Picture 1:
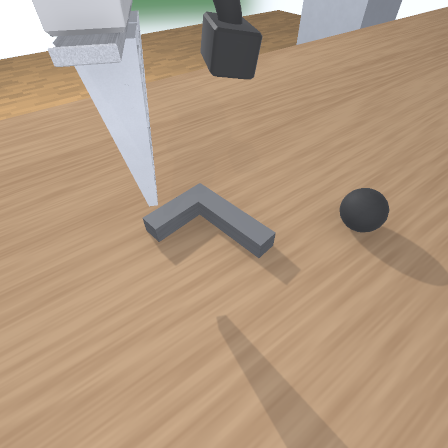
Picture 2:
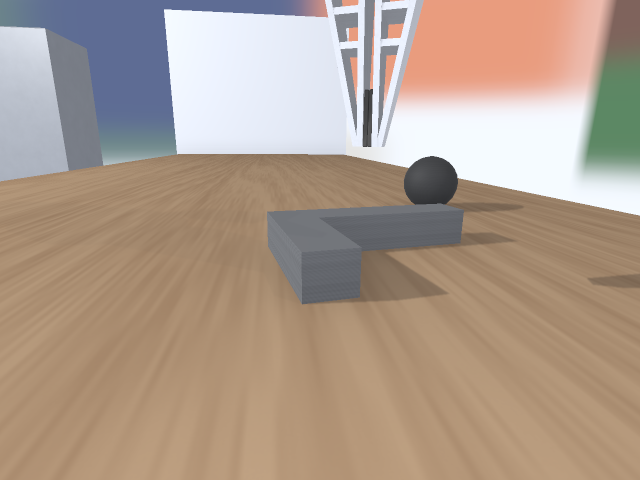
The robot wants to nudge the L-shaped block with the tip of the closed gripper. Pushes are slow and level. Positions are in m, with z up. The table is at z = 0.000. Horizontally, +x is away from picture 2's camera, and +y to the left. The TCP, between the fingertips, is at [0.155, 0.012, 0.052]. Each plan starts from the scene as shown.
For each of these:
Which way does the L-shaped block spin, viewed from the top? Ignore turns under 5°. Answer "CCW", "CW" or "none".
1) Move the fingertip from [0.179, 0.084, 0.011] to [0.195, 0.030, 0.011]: none
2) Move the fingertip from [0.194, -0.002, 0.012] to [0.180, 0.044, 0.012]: CW
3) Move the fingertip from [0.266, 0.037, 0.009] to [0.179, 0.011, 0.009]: CCW
